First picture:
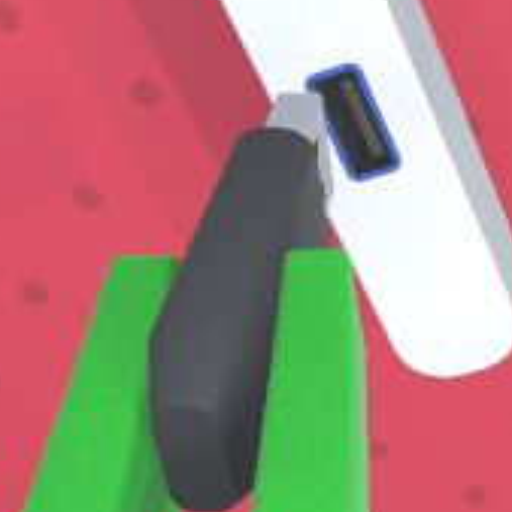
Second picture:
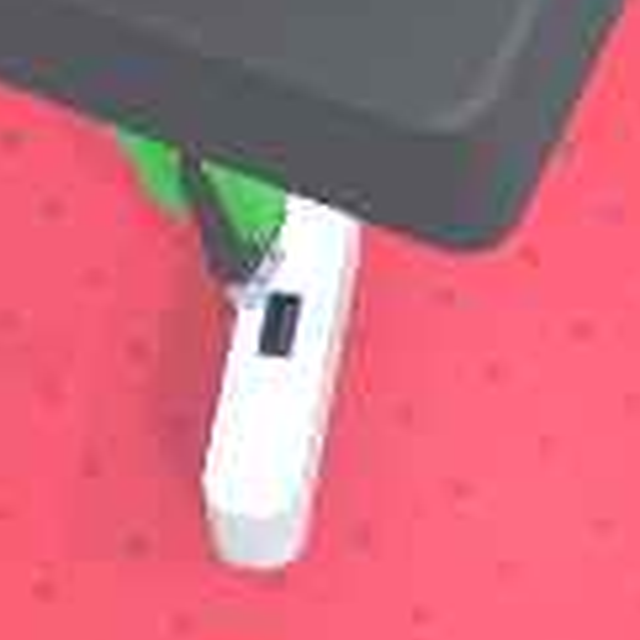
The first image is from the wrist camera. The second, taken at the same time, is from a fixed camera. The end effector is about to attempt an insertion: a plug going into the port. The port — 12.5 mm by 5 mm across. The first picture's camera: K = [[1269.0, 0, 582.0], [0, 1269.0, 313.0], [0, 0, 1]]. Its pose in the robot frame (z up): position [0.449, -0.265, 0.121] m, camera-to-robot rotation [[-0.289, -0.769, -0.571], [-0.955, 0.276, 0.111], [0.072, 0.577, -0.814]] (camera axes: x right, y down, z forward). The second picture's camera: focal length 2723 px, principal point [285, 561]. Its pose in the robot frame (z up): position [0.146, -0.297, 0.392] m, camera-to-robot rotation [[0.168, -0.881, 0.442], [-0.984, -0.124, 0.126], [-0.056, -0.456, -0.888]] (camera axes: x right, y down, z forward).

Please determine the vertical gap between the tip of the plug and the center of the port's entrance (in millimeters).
8

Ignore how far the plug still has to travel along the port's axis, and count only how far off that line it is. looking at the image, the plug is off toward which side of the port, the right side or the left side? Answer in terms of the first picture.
the left side

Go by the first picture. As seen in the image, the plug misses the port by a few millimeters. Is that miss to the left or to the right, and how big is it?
To the left, 5 mm

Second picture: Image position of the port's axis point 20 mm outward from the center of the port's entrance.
[272, 261]

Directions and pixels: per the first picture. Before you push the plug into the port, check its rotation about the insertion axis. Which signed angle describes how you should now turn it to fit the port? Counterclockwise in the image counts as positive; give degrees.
+17°

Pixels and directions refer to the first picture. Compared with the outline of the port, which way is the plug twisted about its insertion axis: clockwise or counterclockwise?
It's twisted clockwise.

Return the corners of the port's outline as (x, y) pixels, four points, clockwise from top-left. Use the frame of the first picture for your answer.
[310, 81], [353, 68], [396, 164], [355, 176]

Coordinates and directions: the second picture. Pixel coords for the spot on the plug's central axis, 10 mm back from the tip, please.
[251, 250]

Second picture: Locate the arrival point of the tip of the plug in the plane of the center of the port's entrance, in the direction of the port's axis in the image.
[263, 307]

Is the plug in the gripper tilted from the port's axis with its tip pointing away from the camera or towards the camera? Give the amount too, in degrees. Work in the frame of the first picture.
4 degrees towards

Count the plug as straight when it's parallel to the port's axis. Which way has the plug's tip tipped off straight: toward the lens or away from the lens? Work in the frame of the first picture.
Toward the lens, by 4°.

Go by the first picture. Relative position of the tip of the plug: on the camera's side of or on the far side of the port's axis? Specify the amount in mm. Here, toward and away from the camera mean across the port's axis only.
1 mm to the camera's side

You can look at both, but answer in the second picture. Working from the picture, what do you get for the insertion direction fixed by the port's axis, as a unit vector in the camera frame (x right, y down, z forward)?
[0.06, 0.46, 0.89]

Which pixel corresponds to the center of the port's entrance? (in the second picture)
[279, 324]

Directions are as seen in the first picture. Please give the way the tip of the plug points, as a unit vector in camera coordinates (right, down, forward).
[0.01, -0.62, 0.79]

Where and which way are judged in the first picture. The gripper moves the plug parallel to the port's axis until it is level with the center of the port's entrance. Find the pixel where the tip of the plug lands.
[314, 108]

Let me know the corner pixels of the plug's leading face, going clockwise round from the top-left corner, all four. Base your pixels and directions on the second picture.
[264, 250], [287, 258], [256, 313], [233, 305]

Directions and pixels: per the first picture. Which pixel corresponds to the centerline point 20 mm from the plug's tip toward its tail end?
[268, 251]

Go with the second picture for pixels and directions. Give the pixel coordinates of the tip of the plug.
[260, 282]

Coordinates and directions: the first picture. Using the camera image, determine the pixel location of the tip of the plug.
[307, 142]

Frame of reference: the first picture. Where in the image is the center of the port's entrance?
[354, 124]

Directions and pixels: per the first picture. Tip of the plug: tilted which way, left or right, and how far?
4° to the right

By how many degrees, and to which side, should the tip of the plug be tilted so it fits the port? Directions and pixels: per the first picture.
4° to the left

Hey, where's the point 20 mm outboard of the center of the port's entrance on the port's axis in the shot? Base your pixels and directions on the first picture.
[339, 216]

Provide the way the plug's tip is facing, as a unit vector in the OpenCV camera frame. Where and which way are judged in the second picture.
[0.15, 0.45, 0.88]

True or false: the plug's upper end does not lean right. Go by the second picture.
true

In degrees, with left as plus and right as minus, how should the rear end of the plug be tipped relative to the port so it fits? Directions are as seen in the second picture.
-5°

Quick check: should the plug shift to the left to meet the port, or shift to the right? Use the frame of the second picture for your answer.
It should shift to the right.
